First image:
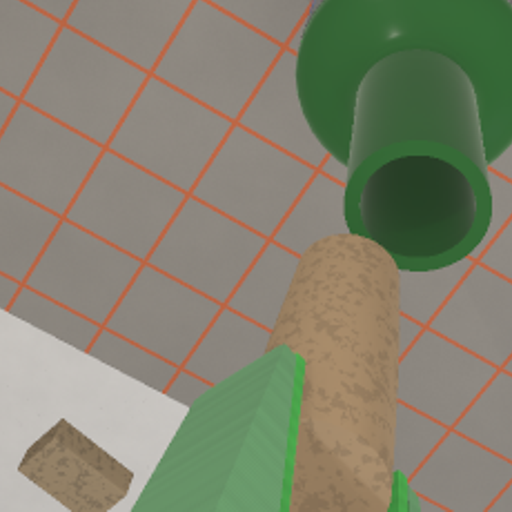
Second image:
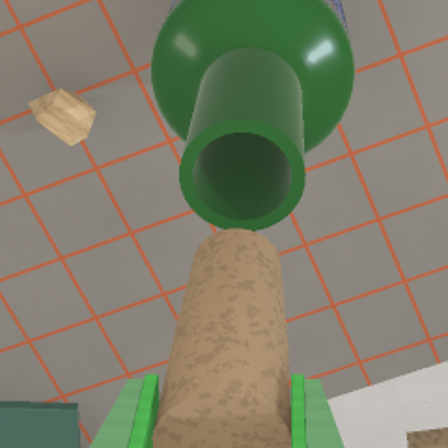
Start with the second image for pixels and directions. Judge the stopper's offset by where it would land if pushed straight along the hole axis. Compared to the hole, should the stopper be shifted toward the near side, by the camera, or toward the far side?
Toward the near side, 13 mm.
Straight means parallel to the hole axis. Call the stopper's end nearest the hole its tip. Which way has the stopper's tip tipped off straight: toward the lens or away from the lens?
Toward the lens, by 4°.
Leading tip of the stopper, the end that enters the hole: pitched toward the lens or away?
Toward the lens
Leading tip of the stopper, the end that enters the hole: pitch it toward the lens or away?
Away
